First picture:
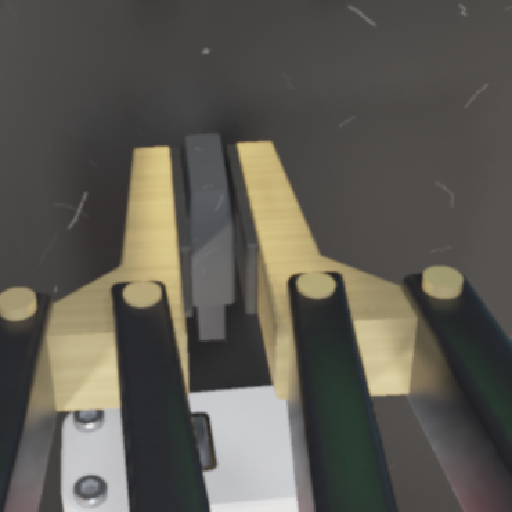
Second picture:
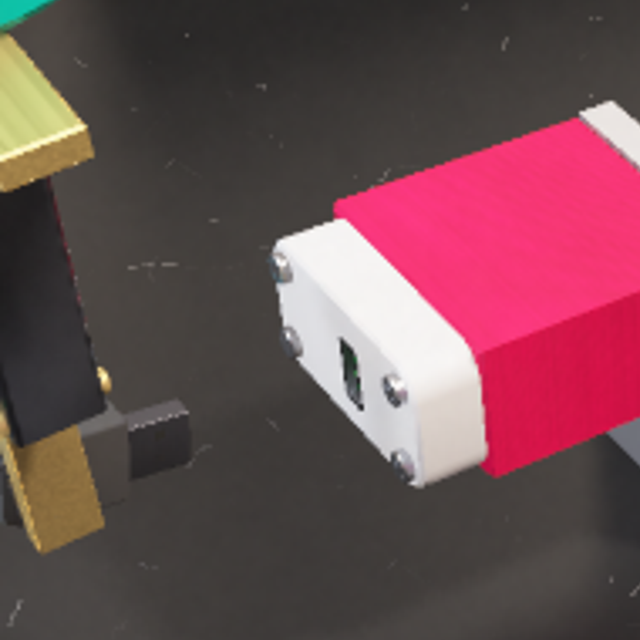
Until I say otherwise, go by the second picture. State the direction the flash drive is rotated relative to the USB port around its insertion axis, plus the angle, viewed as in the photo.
clockwise, 2.6°
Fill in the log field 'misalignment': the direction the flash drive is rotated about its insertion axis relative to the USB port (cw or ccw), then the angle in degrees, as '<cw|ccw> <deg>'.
cw 2.6
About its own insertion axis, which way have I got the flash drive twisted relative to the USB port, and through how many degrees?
Clockwise, through 2.6 degrees.
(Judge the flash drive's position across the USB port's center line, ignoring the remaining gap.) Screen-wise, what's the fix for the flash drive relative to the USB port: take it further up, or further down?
Take it further down on the screen.
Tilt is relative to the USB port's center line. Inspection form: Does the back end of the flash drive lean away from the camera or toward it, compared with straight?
The back end leans 4.2° toward the camera.
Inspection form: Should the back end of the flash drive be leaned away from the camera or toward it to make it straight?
The back end should be leaned 4.2° away from the camera.
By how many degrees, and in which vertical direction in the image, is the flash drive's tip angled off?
3.9° down
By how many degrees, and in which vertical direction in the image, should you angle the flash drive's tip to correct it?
3.9° up
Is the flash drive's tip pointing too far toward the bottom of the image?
Yes
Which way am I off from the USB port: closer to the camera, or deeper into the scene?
Deeper into the scene.
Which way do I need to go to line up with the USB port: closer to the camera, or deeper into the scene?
Closer to the camera.
